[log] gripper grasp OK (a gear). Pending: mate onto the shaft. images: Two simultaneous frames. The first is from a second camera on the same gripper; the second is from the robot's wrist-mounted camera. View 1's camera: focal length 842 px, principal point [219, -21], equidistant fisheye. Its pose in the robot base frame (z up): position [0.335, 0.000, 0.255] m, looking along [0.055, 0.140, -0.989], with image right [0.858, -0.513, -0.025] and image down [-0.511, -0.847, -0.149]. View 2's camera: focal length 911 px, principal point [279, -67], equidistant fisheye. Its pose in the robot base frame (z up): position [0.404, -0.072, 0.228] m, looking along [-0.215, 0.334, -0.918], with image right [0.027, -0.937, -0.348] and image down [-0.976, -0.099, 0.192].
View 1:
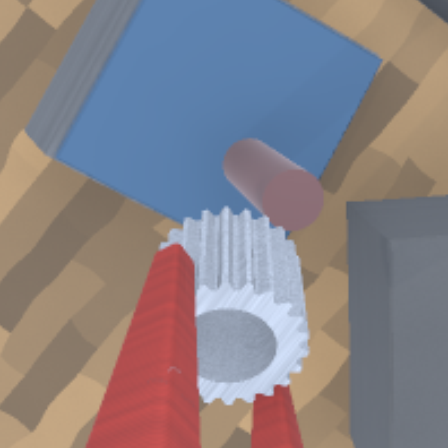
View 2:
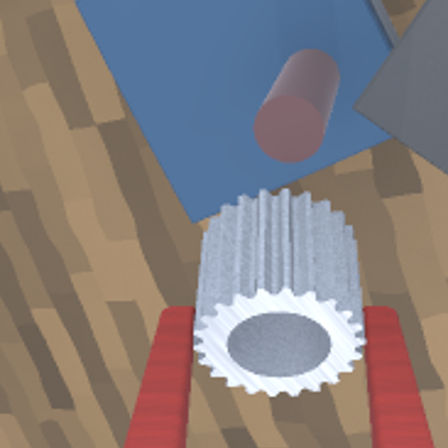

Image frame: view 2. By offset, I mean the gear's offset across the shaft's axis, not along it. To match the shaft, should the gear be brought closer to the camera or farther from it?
Closer
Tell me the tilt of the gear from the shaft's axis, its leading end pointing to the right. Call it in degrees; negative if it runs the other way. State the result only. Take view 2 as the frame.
-13
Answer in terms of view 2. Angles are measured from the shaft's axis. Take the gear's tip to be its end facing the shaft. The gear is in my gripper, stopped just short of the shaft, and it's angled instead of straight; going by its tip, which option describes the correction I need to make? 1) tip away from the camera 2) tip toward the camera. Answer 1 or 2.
1
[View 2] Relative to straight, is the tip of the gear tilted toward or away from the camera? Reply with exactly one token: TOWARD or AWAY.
TOWARD
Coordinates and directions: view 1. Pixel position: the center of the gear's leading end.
[227, 268]
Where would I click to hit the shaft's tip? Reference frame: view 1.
[293, 200]
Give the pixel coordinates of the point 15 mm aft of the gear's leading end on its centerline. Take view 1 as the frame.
[227, 316]
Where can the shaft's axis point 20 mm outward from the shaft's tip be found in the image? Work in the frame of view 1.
[324, 224]
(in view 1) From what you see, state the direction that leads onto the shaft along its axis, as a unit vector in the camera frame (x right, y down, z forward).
[-0.19, 0.03, 0.98]
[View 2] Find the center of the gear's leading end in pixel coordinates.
[279, 246]
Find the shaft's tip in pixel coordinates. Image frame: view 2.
[288, 129]
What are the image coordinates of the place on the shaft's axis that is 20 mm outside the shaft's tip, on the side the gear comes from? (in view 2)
[273, 165]
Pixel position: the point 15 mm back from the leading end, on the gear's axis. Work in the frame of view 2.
[279, 307]
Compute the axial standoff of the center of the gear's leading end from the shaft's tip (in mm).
10.7
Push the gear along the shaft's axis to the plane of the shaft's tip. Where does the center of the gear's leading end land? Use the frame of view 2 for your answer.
[286, 223]
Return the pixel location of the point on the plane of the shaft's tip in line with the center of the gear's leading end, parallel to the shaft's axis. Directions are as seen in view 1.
[217, 252]
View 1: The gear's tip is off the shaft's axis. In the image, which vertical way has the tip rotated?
Up
